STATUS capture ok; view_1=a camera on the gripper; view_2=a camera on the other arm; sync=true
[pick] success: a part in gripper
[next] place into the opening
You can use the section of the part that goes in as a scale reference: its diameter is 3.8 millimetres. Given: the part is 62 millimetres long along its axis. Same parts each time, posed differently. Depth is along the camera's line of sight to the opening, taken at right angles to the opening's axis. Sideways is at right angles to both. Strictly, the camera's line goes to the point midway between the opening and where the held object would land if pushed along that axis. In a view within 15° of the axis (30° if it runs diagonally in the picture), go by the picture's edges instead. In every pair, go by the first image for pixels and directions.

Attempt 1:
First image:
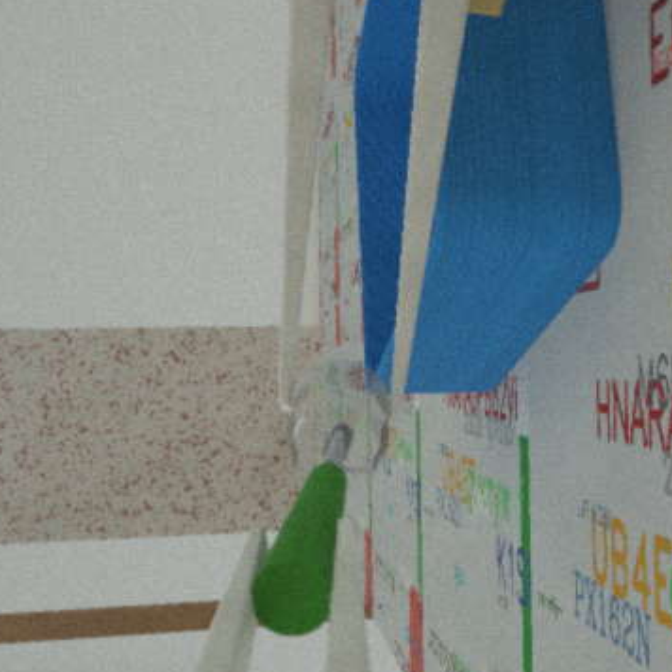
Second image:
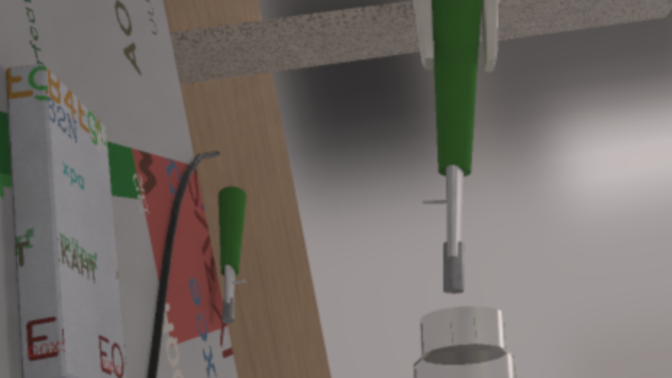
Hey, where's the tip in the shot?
[342, 433]

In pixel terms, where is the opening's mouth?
[335, 453]

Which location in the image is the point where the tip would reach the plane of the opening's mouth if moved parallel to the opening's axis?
[342, 425]

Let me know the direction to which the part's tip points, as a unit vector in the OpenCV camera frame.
[-0.06, -0.26, 0.96]

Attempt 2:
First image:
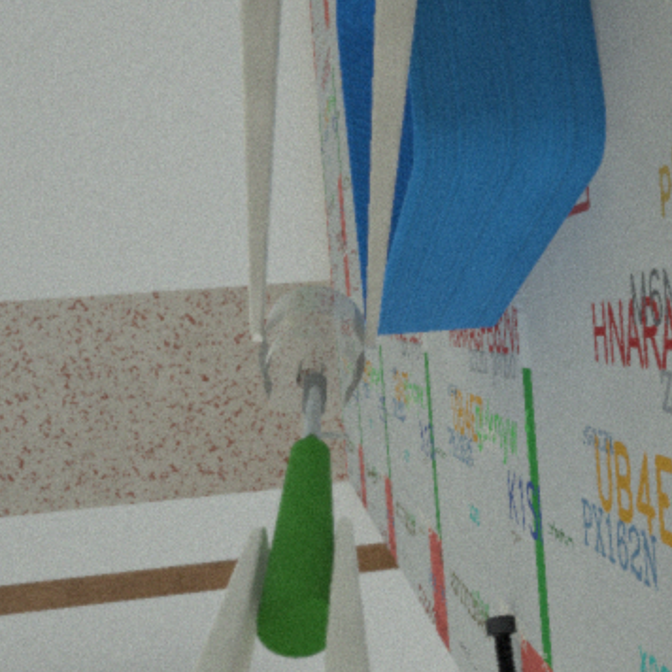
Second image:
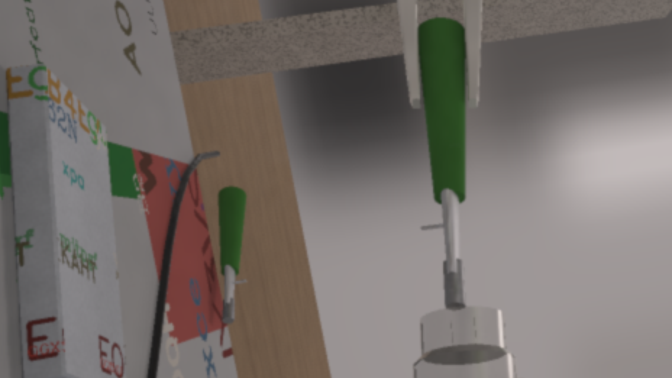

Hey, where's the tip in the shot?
[315, 381]

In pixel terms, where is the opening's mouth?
[309, 380]

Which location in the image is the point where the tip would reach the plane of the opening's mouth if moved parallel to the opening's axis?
[316, 376]

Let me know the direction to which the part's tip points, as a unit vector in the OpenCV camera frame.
[-0.13, -0.46, 0.88]

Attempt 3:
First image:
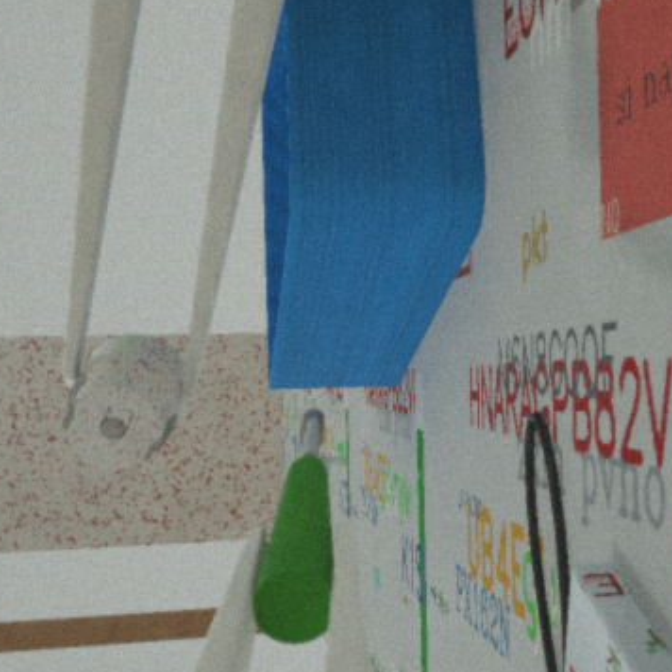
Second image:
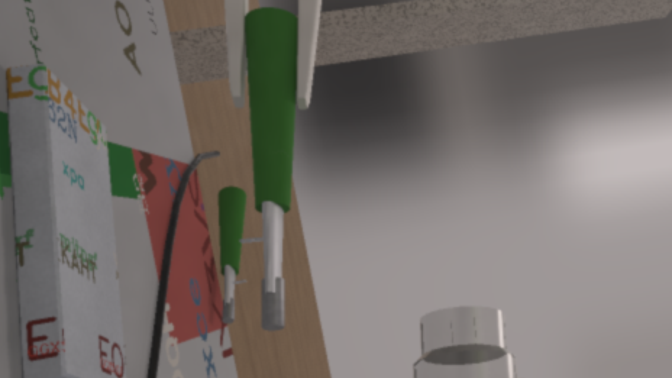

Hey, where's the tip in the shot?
[313, 418]

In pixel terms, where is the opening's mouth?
[112, 428]

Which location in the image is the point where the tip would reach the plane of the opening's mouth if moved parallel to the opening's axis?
[313, 418]

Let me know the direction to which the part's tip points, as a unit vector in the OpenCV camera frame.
[-0.14, -0.32, 0.94]

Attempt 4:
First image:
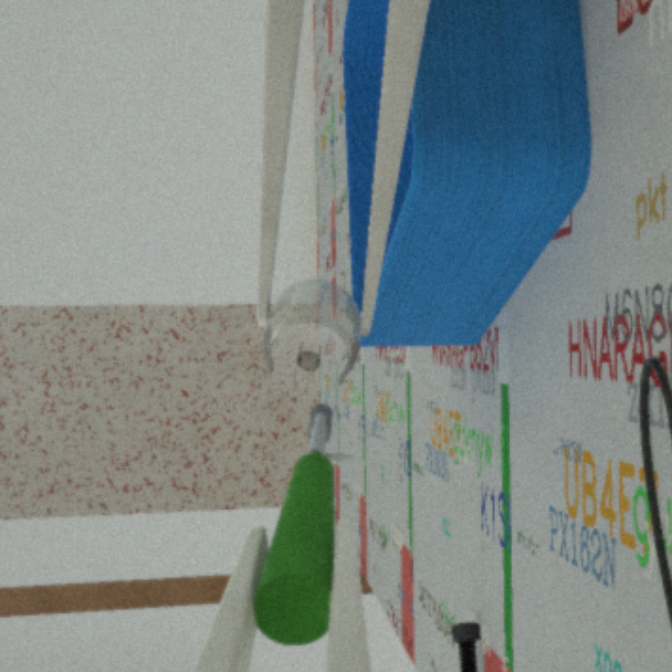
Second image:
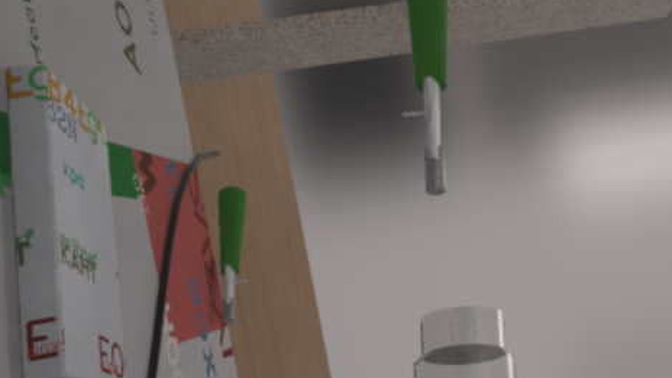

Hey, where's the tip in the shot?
[321, 413]

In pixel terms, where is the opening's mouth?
[308, 361]

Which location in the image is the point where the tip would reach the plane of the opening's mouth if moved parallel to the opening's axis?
[329, 360]

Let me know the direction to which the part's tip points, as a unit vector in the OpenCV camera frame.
[-0.12, -0.34, 0.93]
